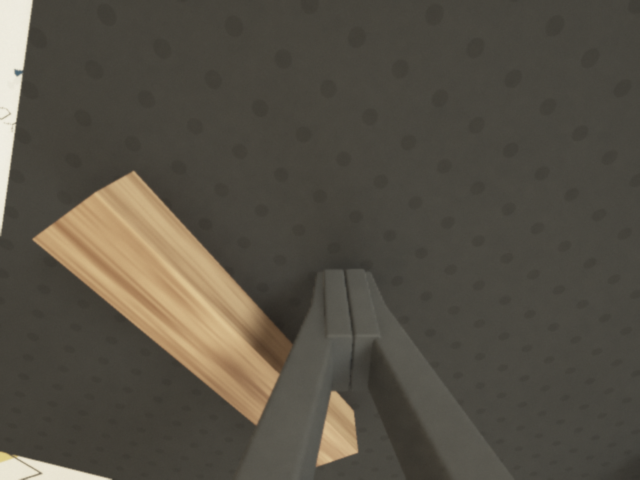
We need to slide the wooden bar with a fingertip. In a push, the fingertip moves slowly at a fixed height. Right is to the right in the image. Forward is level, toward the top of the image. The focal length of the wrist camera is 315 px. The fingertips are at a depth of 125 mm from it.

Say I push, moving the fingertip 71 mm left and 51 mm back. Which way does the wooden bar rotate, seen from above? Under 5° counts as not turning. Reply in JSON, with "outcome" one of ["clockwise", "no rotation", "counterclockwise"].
{"outcome": "clockwise"}
